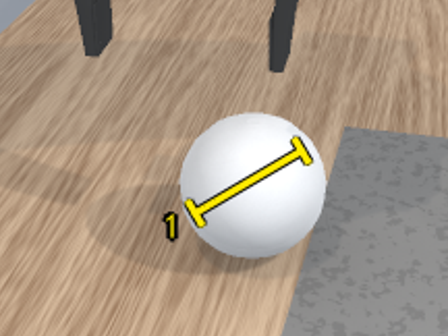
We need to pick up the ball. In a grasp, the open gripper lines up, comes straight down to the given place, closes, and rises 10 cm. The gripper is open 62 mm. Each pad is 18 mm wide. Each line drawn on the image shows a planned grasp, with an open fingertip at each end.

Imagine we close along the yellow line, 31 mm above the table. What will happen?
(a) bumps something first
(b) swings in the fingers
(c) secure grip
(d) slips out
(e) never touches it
c
